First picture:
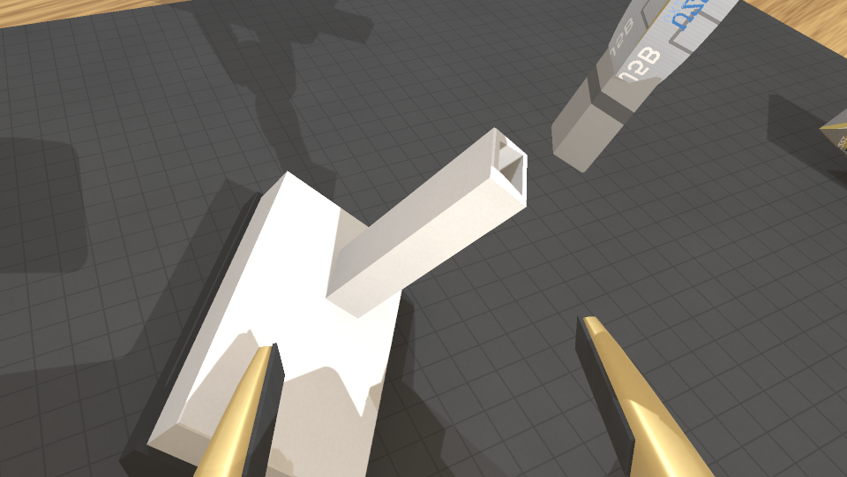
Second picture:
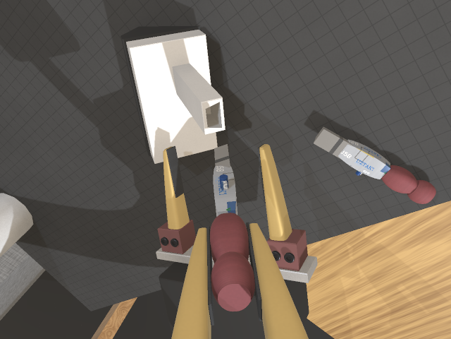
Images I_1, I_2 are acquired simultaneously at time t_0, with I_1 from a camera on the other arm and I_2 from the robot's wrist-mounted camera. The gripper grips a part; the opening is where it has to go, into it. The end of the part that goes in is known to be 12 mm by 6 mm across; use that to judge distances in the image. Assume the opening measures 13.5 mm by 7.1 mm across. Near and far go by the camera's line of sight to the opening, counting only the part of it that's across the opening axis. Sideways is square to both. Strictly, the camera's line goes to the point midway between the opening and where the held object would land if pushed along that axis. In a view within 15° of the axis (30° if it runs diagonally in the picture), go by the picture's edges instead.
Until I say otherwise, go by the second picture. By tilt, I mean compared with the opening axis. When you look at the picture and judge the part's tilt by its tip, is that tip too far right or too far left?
The tip is too far right.
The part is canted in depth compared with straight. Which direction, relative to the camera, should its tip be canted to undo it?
Toward the camera
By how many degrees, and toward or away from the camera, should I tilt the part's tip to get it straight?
10 degrees, toward the camera.
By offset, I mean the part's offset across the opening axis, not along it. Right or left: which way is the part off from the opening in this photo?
It's off to the left.
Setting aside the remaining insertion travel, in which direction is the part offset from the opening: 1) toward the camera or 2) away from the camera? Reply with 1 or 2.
2
